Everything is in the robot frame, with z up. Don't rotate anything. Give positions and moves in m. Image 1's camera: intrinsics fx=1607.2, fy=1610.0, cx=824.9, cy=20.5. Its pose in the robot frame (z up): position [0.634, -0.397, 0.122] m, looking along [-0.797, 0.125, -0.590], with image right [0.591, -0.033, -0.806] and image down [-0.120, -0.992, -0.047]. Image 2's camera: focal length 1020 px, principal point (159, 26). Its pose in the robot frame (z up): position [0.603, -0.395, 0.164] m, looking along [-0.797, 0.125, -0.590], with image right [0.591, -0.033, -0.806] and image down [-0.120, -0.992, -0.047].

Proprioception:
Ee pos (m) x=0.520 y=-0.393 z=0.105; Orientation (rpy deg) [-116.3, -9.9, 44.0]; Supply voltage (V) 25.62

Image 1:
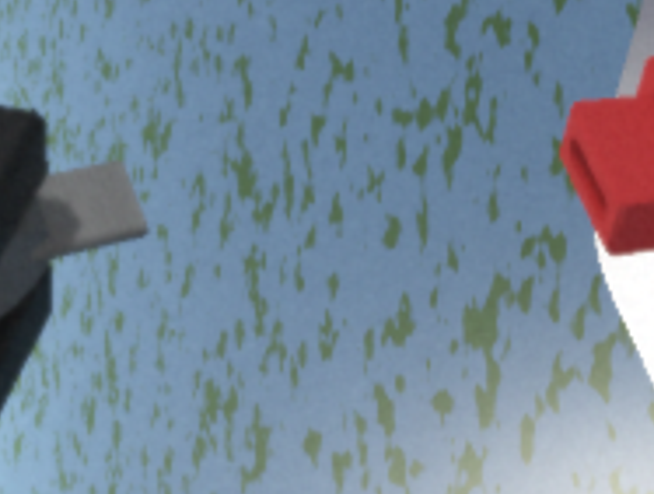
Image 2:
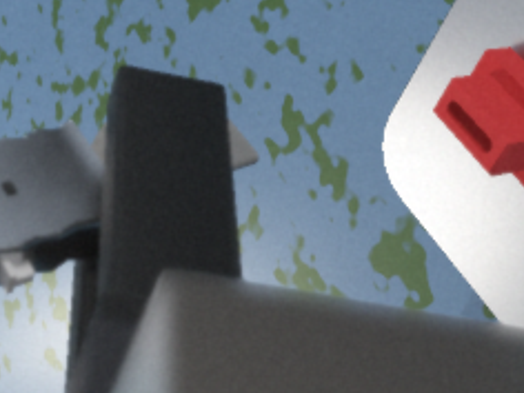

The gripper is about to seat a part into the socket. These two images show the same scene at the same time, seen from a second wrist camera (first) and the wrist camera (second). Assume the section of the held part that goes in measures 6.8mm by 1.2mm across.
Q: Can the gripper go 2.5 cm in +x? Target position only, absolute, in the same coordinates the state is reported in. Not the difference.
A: x=0.545 y=-0.393 z=0.105

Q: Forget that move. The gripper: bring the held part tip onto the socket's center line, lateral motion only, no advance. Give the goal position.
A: x=0.522 y=-0.395 z=0.105

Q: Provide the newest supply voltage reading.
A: 25.62 V
